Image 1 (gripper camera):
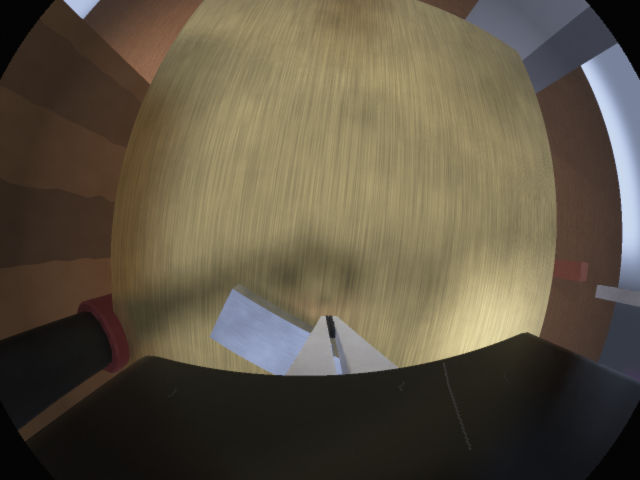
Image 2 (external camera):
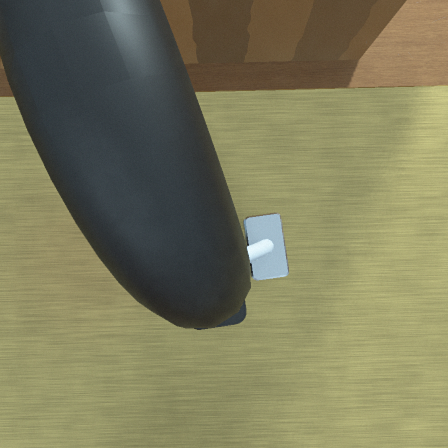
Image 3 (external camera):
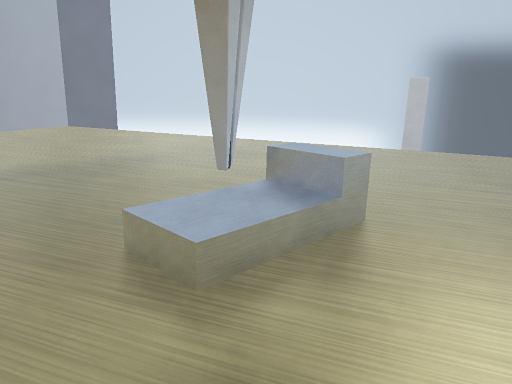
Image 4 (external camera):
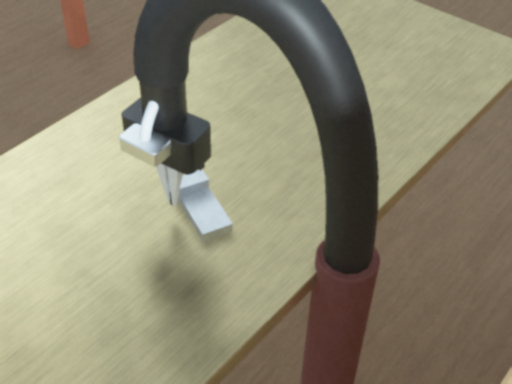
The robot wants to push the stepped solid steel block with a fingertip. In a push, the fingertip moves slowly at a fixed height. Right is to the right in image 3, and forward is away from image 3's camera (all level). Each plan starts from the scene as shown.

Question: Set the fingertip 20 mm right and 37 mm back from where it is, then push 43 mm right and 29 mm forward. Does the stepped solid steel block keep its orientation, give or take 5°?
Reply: Yes.

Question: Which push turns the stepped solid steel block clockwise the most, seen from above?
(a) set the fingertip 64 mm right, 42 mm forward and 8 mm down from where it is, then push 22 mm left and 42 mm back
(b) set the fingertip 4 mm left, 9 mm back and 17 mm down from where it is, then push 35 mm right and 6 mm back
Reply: (b)

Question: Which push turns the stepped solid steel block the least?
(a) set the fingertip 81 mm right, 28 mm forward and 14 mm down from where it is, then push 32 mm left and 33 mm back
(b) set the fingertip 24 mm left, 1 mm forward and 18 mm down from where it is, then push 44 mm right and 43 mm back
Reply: (a)

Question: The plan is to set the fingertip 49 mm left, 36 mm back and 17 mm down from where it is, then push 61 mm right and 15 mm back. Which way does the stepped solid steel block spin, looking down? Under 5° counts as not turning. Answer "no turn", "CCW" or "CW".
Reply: CCW

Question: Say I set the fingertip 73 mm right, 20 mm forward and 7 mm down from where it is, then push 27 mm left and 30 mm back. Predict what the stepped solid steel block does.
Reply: It slides along with almost no turn.

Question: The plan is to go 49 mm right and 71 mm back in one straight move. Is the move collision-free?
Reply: Yes
